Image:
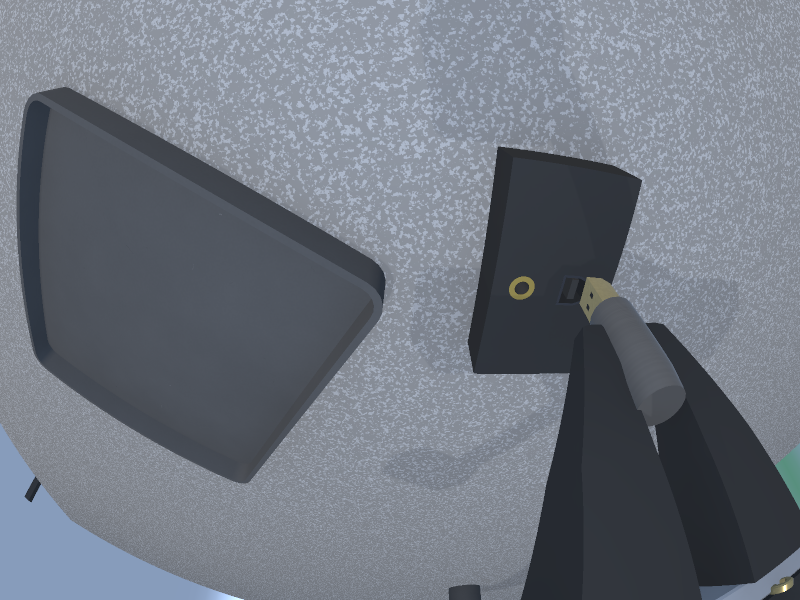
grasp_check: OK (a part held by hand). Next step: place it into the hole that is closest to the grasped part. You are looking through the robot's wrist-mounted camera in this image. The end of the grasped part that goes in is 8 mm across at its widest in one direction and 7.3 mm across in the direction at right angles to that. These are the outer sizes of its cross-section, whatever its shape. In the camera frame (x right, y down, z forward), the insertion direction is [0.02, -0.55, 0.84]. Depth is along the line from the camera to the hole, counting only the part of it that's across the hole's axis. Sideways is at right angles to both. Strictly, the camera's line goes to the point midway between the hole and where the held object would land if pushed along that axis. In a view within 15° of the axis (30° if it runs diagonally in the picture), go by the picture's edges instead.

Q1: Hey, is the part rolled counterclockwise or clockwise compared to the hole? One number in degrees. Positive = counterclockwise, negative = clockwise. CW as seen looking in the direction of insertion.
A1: 2
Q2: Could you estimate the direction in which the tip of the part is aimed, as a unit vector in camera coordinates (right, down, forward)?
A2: [0.12, -0.52, 0.85]
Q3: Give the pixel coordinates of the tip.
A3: [595, 291]
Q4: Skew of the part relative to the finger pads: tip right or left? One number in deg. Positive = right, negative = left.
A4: 7
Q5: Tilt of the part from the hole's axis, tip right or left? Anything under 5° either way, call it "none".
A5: none
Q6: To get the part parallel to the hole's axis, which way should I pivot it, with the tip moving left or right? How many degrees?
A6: 3° left
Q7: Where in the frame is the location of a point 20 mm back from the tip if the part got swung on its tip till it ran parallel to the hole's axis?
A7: [629, 338]
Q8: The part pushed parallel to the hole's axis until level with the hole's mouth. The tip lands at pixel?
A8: [584, 277]
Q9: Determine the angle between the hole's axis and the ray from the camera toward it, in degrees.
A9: 40
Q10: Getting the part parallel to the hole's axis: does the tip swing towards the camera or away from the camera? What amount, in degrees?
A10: 5° towards
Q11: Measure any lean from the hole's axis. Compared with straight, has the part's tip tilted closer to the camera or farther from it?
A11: Farther from the camera.
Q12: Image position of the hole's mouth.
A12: [573, 291]
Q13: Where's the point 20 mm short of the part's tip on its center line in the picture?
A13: [623, 336]
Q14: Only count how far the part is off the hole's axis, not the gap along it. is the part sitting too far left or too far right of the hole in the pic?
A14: too far right
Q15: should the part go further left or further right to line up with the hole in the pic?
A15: further left
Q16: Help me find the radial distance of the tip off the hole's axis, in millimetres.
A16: 5.1
